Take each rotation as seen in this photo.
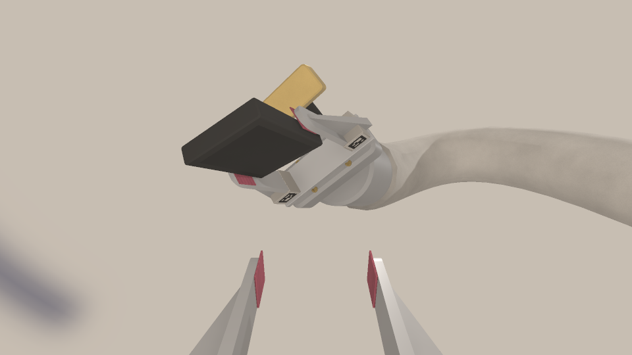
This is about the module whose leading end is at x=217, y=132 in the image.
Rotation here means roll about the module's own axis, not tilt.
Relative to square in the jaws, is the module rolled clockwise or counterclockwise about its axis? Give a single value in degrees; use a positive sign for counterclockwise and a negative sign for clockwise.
-12
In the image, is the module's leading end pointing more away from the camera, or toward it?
Toward
